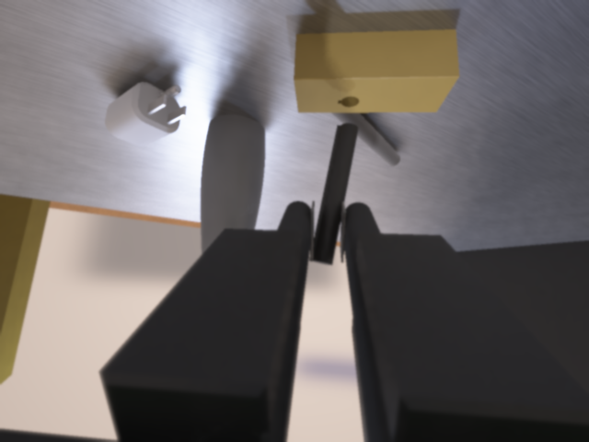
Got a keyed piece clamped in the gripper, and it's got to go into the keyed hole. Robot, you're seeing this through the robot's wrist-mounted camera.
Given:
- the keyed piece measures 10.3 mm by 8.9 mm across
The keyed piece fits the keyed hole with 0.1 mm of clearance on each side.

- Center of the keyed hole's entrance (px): [349, 101]
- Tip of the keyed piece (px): [349, 128]
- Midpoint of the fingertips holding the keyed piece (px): [327, 224]
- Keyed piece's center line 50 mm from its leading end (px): [329, 228]
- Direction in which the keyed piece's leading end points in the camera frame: [0.21, -0.96, 0.19]
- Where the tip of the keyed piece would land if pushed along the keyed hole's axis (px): [349, 95]
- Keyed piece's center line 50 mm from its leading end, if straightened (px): [348, 230]
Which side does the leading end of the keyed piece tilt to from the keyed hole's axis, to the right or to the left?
Right
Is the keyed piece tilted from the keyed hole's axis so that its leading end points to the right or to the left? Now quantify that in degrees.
Right, 10°
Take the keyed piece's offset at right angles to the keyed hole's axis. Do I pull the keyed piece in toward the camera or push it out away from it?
Push it out away from the camera, 5.0 mm.
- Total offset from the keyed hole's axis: 5.0 mm
